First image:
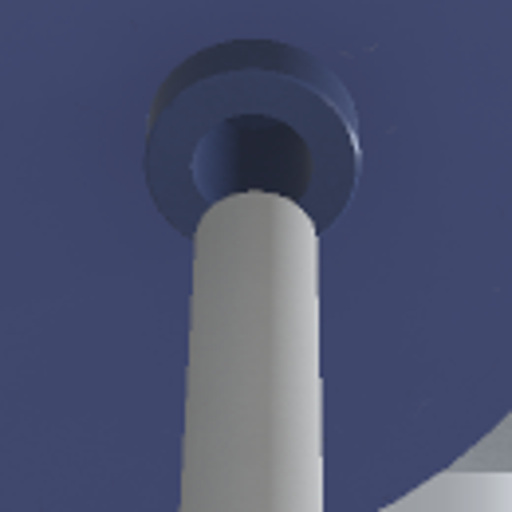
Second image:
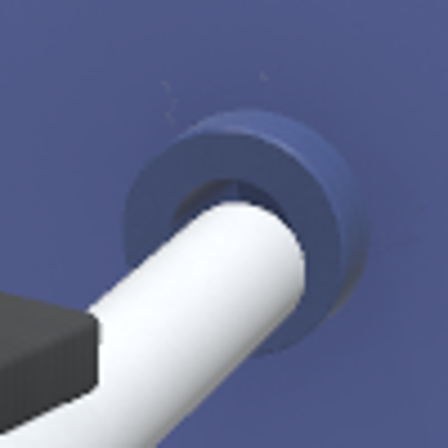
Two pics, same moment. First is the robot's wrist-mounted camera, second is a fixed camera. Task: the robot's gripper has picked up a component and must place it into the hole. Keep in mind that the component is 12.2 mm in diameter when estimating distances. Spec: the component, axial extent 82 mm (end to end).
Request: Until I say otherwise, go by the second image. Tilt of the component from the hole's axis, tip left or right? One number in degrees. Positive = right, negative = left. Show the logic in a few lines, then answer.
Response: Tip at [240, 268]
50 mm back along its center line: [64, 429]
If it were straight, that would be at [36, 423]
The difference has a component of 28.1 px right
At about 11.61 px/mm, that's 28.1 / 11.61 = 2.4 mm
Its back end leans asin(2.4 / 50) = 3° that way, so its tip points left
Answer: -3
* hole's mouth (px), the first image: [252, 167]
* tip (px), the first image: [255, 242]
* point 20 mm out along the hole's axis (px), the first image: [250, 271]
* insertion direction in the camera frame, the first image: [-0.02, -0.51, 0.86]
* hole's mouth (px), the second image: [231, 243]
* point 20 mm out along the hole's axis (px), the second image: [157, 298]
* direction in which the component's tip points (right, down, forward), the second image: [0.33, -0.21, 0.92]
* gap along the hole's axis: 8.5 mm
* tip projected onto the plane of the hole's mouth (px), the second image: [270, 245]
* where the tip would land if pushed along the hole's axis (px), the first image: [256, 199]
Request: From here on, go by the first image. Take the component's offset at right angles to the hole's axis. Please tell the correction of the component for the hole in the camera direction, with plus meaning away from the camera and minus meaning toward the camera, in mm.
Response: -3.8 mm
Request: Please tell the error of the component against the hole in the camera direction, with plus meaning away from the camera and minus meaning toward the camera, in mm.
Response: +3.8 mm
